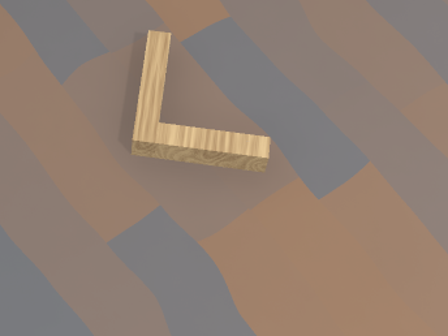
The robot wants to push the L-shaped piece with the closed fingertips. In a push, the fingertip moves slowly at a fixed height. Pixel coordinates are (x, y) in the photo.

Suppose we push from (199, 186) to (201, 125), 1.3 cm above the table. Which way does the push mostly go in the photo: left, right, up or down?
up

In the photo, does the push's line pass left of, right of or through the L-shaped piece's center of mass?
Right of it

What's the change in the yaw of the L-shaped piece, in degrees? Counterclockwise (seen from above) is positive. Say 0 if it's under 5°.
21
